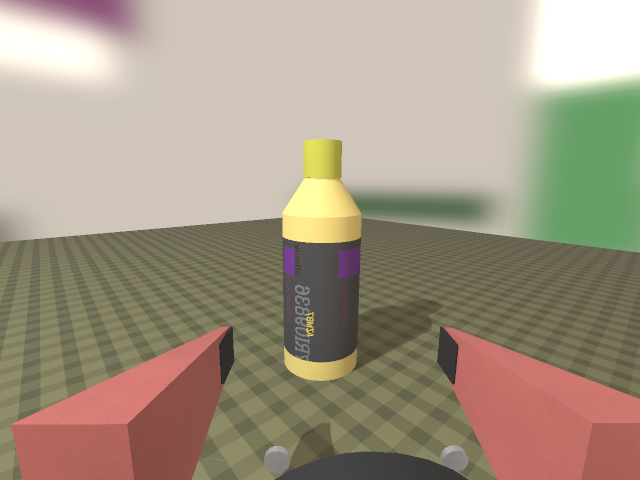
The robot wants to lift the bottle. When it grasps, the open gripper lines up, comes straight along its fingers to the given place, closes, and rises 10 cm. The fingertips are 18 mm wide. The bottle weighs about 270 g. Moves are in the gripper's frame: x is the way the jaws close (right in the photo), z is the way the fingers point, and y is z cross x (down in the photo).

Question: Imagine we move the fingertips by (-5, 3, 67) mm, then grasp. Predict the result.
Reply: The fingers miss it, and close on air.
